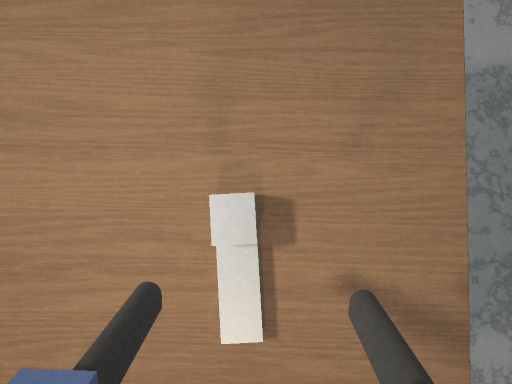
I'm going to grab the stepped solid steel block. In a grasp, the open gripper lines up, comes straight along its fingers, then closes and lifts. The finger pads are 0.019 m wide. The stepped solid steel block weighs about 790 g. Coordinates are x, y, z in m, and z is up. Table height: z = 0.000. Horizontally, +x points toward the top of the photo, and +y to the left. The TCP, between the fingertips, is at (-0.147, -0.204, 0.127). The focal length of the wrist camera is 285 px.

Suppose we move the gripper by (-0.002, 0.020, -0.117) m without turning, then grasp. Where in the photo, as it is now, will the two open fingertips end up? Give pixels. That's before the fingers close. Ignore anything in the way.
(184, 258) and (285, 262)

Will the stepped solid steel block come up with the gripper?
Yes.
